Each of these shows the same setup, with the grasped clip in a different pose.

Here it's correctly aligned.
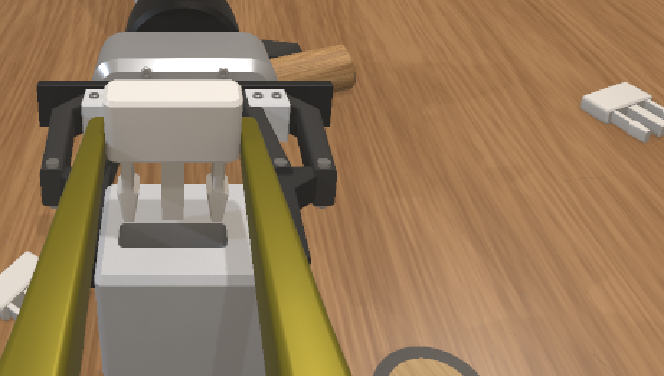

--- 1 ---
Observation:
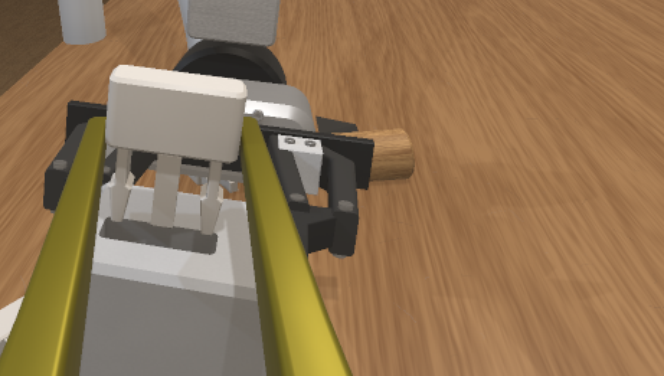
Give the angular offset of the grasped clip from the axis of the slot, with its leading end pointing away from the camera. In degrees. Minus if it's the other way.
-3
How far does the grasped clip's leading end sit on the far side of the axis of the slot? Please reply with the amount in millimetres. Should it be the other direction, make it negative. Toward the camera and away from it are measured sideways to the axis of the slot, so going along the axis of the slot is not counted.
3.6
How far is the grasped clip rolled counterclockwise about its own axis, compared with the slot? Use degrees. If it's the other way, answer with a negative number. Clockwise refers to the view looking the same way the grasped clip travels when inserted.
4
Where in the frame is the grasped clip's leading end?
(163, 219)

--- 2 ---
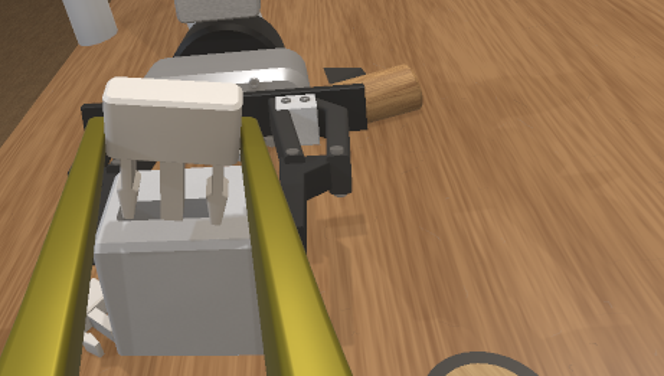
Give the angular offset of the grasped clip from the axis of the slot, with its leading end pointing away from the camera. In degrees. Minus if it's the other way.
8
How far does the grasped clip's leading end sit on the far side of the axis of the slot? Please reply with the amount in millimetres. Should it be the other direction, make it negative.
-12.3
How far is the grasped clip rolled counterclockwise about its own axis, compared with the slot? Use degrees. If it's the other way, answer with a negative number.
1
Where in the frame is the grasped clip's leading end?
(172, 211)

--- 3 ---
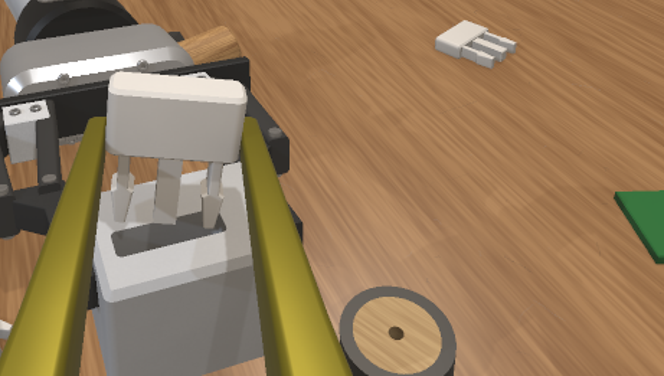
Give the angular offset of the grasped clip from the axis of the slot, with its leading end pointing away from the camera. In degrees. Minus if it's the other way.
-5
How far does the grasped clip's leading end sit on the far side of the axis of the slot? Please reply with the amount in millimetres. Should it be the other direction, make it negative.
3.4
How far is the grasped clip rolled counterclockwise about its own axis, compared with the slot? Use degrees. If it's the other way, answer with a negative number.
-18
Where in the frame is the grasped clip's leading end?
(164, 215)

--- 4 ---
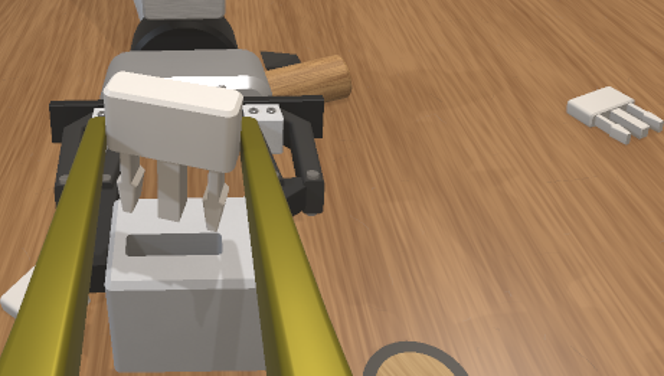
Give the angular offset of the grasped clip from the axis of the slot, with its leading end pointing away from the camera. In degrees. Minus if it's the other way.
0
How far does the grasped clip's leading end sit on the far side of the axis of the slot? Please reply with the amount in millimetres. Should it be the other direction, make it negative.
-13.7
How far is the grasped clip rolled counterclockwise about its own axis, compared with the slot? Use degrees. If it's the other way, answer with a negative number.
-16
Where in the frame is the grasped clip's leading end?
(172, 211)

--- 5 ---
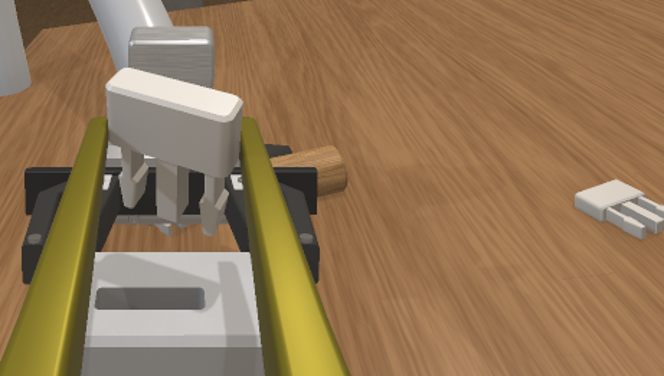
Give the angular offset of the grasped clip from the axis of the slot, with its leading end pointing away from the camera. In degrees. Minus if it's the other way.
12
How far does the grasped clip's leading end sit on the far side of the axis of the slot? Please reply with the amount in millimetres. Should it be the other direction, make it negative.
4.4
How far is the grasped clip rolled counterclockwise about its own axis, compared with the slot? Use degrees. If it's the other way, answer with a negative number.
-25
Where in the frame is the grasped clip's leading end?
(172, 211)

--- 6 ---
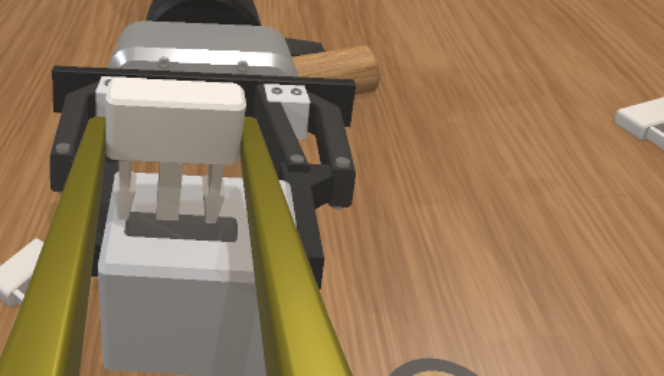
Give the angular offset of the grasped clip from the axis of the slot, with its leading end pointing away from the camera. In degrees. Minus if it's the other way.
0
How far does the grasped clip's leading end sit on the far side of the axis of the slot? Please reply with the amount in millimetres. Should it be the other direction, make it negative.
3.3
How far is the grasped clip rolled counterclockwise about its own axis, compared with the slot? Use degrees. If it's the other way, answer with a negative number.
3
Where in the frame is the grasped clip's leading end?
(167, 210)

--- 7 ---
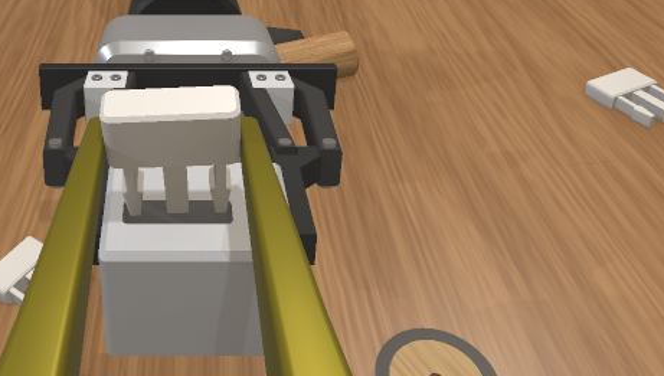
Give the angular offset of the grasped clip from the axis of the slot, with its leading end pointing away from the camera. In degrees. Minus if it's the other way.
9
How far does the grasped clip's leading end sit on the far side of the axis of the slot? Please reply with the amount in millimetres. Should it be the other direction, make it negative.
2.2
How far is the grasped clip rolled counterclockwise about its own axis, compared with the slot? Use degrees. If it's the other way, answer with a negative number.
0
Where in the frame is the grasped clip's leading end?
(178, 202)
